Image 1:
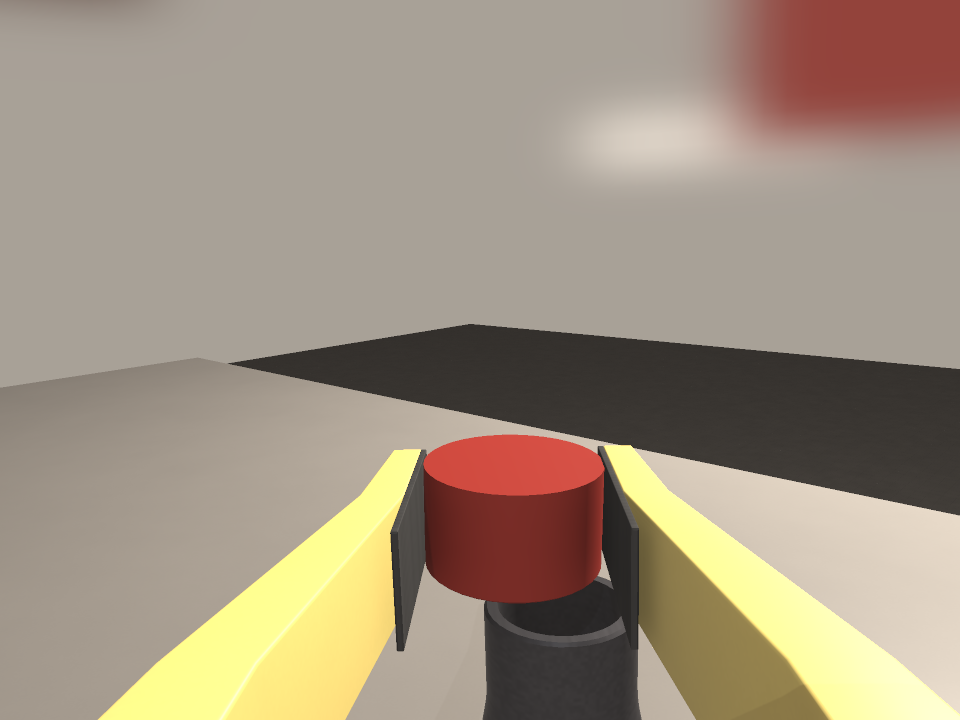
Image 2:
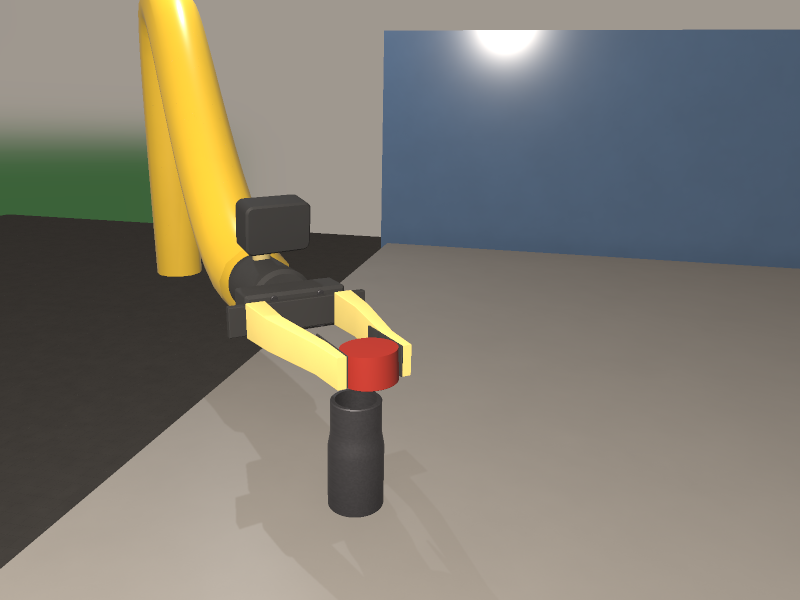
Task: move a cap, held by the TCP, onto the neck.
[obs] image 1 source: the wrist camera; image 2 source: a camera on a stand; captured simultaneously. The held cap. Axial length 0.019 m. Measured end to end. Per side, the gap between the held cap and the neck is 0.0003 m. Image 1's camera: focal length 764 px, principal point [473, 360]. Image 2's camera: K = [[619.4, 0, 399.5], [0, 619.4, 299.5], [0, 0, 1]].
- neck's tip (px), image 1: [560, 602]
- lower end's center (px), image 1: [512, 559]
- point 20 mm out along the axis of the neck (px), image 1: [558, 503]
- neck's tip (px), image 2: [356, 398]
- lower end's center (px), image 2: [369, 379]
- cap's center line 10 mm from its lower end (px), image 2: [369, 363]
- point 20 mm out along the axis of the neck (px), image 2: [356, 365]
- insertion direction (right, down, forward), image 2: [-0.02, 0.96, 0.28]
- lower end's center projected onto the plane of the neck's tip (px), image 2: [369, 395]
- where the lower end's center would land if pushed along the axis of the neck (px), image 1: [514, 605]
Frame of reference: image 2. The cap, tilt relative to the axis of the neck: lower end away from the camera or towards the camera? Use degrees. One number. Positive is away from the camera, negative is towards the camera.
-1
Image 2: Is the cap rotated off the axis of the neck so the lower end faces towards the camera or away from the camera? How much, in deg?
1° towards
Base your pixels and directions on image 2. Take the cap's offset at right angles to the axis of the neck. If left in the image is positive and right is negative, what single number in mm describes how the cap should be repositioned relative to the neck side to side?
+7 mm
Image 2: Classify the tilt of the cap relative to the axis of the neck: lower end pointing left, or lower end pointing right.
right
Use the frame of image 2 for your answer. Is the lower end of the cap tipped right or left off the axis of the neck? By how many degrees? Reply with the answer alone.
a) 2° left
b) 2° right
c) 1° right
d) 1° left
b
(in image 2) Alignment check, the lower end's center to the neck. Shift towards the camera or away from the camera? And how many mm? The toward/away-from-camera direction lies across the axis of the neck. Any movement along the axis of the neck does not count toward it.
5 mm towards
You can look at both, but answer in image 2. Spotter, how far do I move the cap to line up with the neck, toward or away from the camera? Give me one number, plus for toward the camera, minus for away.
+5 mm
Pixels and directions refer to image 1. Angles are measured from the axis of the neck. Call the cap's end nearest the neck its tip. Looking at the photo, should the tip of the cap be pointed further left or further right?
It should be pointed further right.
